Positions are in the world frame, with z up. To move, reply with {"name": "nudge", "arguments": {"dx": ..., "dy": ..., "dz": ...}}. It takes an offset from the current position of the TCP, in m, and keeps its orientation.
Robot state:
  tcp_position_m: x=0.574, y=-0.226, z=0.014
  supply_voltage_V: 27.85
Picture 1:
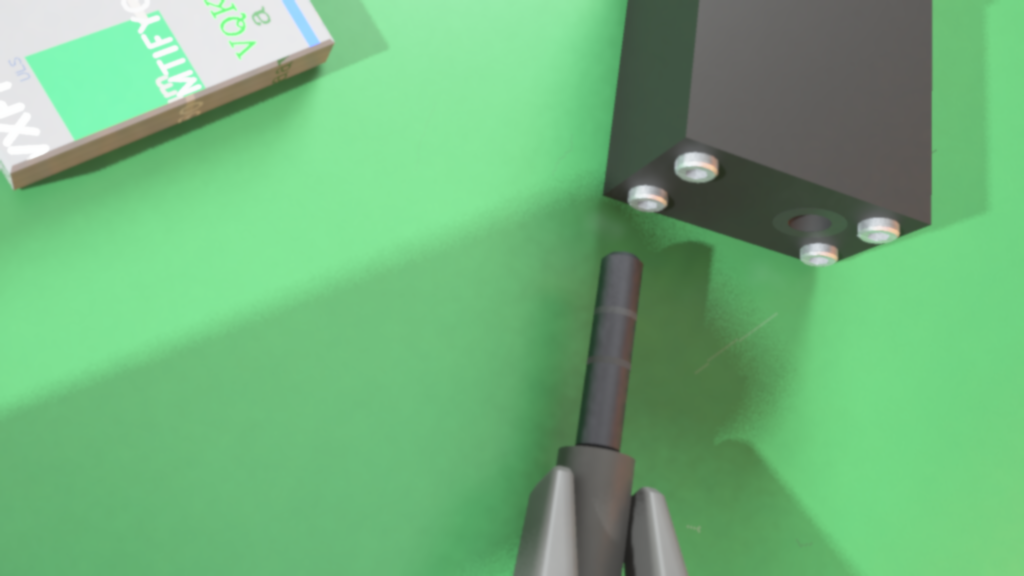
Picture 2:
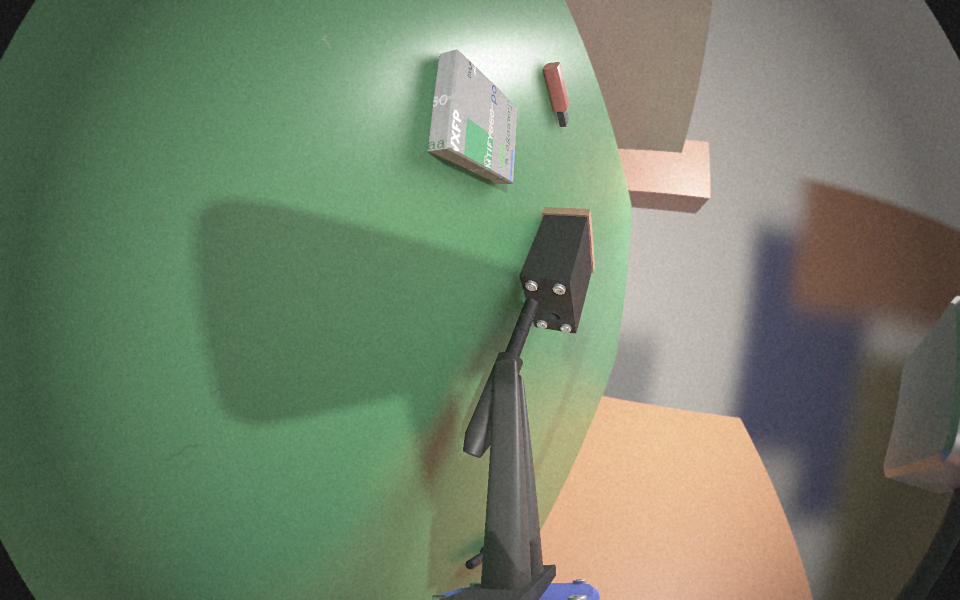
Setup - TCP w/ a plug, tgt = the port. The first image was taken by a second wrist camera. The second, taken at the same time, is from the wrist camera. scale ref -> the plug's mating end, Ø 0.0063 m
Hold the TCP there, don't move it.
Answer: {"name": "nudge", "arguments": {"dx": 0.000, "dy": 0.000, "dz": 0.000}}
